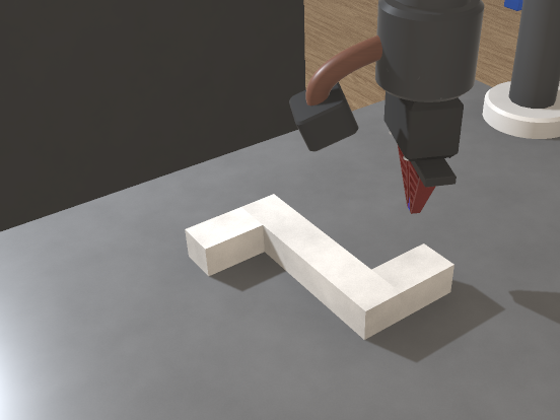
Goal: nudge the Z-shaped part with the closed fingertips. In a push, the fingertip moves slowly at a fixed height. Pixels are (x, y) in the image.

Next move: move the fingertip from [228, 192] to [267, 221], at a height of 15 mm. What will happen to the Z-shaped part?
It slides along with almost no turn.
